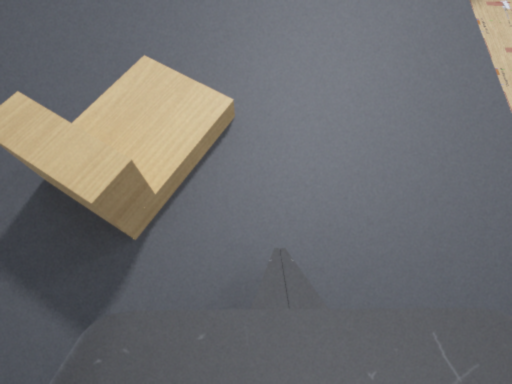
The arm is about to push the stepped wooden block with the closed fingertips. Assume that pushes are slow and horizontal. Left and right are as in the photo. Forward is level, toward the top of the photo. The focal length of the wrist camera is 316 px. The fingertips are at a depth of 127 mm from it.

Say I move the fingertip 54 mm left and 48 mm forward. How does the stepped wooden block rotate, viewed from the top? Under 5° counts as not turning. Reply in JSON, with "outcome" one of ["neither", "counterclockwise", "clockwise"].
{"outcome": "counterclockwise"}
